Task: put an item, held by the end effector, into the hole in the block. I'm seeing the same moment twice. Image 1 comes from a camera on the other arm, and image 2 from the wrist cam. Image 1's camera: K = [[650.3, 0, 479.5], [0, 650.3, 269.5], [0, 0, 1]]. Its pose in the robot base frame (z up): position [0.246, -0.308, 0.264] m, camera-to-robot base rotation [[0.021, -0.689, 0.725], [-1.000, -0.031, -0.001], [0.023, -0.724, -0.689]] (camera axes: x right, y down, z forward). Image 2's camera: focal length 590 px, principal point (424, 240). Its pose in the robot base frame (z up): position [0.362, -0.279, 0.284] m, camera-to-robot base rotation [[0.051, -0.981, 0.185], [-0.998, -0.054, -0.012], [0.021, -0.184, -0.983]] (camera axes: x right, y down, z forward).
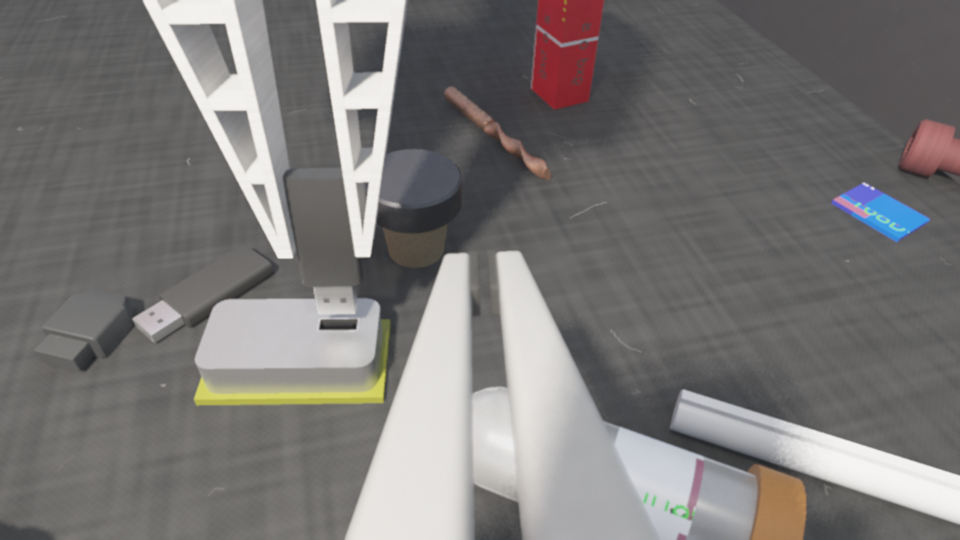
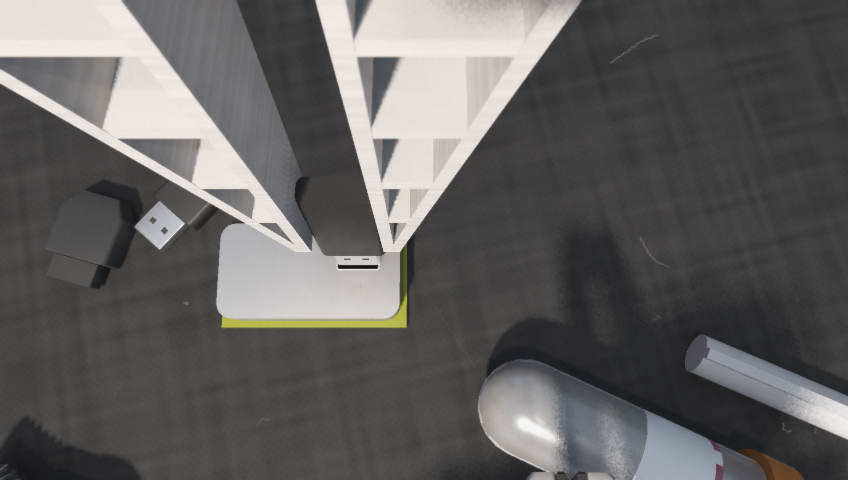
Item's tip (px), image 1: (338, 310)
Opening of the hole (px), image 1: (338, 324)
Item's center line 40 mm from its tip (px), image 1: (320, 201)
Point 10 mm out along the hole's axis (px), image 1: (334, 303)
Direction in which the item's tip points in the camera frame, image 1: [0.00, 0.82, 0.57]
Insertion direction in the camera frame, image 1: [-0.02, 0.72, 0.69]
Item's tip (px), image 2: (358, 257)
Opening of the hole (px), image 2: (358, 261)
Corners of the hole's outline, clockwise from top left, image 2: (337, 252), (378, 253), (378, 269), (337, 269)
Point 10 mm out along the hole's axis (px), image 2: (355, 255)
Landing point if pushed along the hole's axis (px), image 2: (360, 261)
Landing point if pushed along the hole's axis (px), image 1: (340, 324)
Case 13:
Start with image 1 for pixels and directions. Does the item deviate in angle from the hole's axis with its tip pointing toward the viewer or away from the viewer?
Toward
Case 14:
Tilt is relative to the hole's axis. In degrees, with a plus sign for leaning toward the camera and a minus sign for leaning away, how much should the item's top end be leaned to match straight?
+9°
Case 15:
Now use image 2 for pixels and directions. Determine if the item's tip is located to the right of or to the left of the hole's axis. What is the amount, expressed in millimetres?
Right, 1 mm
